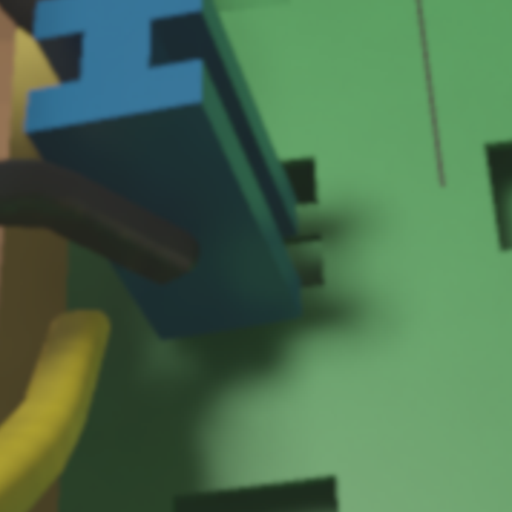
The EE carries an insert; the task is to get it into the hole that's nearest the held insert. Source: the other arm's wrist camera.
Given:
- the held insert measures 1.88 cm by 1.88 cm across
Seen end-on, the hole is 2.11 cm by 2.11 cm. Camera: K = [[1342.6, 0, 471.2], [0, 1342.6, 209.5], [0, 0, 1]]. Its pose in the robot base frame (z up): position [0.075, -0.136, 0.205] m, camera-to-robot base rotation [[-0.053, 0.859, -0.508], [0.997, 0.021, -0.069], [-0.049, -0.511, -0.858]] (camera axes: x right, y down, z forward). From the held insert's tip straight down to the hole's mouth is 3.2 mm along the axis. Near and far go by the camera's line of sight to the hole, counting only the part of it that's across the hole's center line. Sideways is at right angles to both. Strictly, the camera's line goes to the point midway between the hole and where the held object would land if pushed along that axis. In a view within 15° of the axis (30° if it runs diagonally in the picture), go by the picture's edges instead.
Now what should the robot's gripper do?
Tilt the insert's tail end 3° to the right and 6° nearer to the camera, pivoting on its tip. Move the insert 4 mm to the right and 7 mm further from the camera. Then push it straight in.
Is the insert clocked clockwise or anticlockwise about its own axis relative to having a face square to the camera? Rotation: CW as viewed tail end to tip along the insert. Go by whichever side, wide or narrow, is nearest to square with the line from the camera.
Clockwise
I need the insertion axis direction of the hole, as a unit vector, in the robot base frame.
[0.00, 0.00, -1.00]
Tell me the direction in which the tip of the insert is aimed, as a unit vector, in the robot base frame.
[0.07, 0.09, -0.99]
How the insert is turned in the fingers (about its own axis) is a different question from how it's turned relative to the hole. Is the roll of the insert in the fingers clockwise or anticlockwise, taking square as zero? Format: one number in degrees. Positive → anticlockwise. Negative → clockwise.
0
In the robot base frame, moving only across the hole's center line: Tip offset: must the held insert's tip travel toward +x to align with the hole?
No
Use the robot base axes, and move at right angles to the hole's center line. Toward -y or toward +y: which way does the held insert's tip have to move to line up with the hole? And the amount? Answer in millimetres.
0 mm
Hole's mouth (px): [244, 228]
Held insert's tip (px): [230, 269]
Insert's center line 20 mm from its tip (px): [185, 182]
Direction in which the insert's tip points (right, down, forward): [0.13, 0.57, 0.81]
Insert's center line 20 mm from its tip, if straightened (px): [197, 191]
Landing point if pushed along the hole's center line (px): [235, 280]
